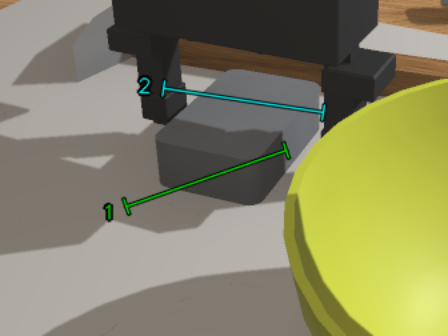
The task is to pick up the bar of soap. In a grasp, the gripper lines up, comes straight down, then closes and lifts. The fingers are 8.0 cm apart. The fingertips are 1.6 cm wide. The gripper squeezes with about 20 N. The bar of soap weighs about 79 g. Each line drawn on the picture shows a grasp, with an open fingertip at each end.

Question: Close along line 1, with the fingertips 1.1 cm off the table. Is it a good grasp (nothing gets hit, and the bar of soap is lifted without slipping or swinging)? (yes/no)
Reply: no
